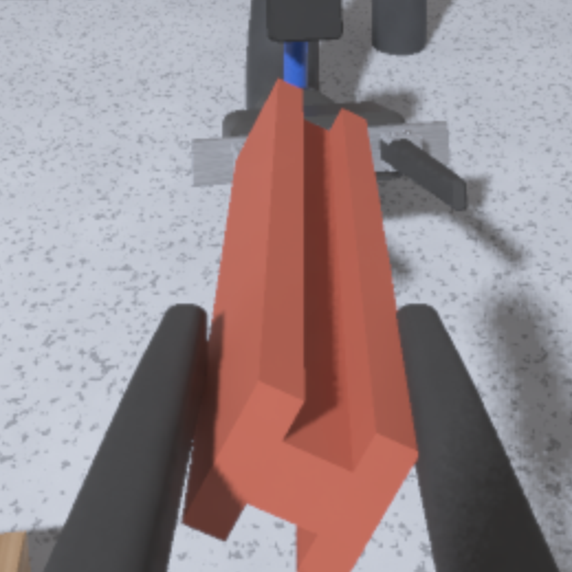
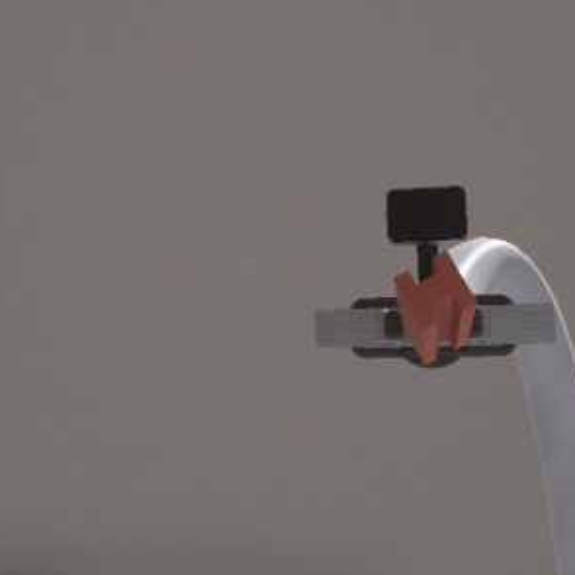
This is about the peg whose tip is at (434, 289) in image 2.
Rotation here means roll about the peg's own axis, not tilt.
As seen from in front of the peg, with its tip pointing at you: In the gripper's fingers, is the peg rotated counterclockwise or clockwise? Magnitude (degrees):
Counterclockwise, 26°
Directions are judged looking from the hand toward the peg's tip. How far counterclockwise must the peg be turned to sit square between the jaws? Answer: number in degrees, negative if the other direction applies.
26
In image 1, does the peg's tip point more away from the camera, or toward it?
Away
